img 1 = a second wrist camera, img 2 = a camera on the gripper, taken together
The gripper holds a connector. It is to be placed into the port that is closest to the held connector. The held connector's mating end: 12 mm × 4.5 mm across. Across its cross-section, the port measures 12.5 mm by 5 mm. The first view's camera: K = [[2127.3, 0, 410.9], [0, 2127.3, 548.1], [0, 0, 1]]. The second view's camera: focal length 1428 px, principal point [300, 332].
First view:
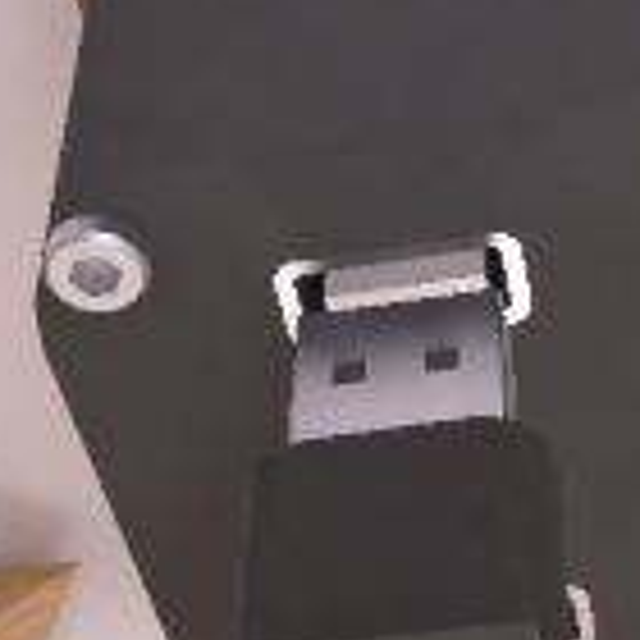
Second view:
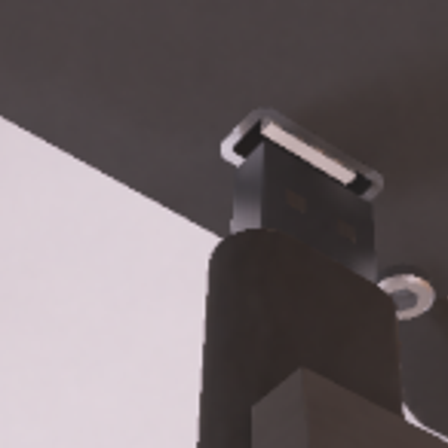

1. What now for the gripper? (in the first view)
It's lined up and straight, so push it straight in.
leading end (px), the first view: [404, 327]
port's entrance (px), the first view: [403, 292]
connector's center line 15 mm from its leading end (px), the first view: [403, 515]
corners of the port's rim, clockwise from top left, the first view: [290, 276], [501, 245], [514, 309], [309, 338]
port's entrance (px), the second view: [303, 166]
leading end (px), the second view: [304, 186]
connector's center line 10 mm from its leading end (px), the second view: [304, 267]
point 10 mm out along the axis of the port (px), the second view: [304, 244]
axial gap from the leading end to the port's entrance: 2.9 mm
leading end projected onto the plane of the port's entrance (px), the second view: [304, 165]
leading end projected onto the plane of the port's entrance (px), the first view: [404, 295]

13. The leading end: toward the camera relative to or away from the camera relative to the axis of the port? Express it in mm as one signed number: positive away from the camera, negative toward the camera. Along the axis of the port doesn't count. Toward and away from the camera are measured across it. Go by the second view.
-0.1
